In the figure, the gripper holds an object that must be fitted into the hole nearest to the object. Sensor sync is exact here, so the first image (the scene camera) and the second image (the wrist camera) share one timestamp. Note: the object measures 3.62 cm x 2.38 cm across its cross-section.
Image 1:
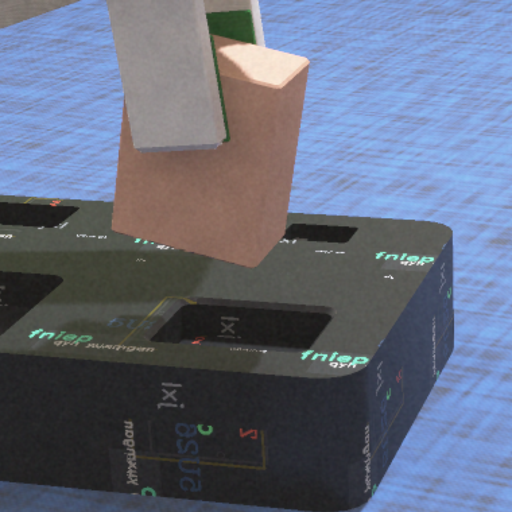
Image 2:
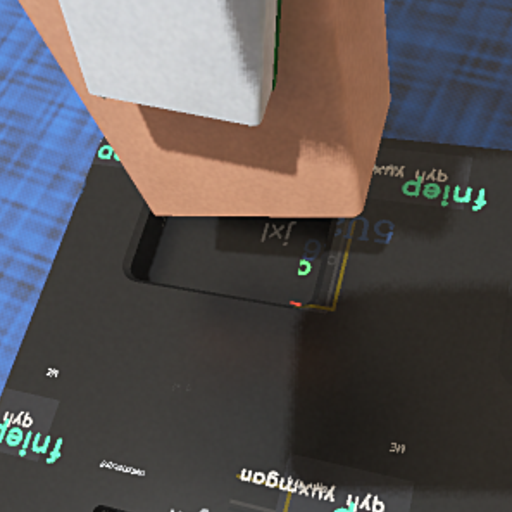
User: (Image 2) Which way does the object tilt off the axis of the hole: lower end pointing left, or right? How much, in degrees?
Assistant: Right, 10°
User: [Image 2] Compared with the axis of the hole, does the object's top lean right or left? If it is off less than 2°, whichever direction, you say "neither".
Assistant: Left
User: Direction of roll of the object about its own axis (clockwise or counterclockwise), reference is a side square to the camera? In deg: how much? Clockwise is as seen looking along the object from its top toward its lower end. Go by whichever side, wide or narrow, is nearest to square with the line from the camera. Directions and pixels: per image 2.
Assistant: Clockwise, 29°
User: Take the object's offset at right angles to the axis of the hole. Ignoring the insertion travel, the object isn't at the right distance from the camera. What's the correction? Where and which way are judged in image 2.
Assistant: Move it farther from the camera.
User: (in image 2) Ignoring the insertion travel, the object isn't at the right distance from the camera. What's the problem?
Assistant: It's too close to the camera.
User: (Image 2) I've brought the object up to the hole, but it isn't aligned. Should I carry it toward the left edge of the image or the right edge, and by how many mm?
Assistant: The left edge, 8.6 mm
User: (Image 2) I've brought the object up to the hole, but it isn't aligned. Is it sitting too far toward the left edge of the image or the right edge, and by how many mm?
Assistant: The right edge, 8.6 mm
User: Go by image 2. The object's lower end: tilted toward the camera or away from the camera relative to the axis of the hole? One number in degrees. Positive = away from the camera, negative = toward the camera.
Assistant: -6
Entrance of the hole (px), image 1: [241, 323]
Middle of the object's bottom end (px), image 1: [199, 233]
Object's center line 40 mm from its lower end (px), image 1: [218, 74]
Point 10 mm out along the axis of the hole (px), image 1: [239, 285]
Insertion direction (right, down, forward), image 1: [0.02, 0.91, 0.41]
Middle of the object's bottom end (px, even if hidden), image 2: [266, 159]
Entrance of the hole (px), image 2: [230, 232]
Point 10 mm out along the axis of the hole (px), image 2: [223, 200]
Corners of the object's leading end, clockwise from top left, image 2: [193, 114], [387, 99], [358, 216], [155, 215]
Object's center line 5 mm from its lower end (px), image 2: [258, 135]
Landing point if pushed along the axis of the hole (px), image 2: [274, 240]
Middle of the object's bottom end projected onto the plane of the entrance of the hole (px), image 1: [205, 320]
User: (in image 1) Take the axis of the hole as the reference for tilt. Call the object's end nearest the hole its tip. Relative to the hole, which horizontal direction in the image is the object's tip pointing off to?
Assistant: Left
